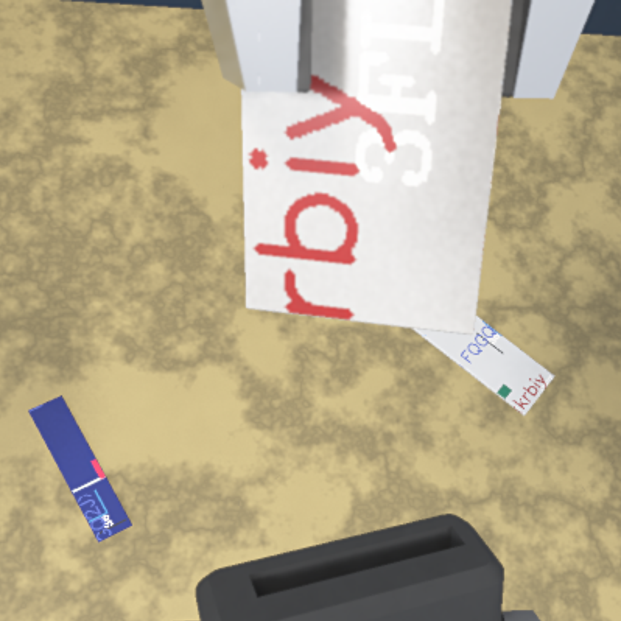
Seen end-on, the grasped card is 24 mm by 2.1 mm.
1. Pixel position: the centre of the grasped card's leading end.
[359, 319]
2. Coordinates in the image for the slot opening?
[359, 559]
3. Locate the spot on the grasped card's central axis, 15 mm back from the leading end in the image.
[366, 170]
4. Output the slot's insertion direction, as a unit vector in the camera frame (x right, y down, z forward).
[0.02, 0.84, 0.54]
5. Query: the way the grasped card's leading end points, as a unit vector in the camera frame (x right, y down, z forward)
[-0.06, 0.87, 0.49]
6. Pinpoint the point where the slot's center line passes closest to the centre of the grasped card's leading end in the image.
[348, 330]
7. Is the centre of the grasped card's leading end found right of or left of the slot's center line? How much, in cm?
0.12 cm right
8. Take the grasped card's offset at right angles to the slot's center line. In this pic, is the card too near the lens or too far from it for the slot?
Too far
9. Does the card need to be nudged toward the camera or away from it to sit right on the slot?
Toward it
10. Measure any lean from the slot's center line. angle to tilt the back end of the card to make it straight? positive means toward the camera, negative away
+2.9°
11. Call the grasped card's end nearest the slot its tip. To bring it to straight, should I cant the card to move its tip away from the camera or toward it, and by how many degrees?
Tip away from the camera, 2.9°
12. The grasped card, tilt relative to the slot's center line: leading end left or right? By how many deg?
4.8 degrees left
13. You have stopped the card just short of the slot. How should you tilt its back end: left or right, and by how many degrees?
Left, 4.8°
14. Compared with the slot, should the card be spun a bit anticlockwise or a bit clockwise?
anticlockwise
